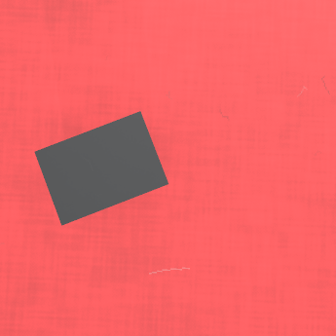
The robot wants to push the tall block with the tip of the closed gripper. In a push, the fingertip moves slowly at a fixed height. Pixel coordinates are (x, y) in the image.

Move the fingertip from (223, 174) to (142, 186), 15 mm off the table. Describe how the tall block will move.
It slides, and turns clockwise by about 15° (seen from above).

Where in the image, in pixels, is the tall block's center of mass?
(108, 168)
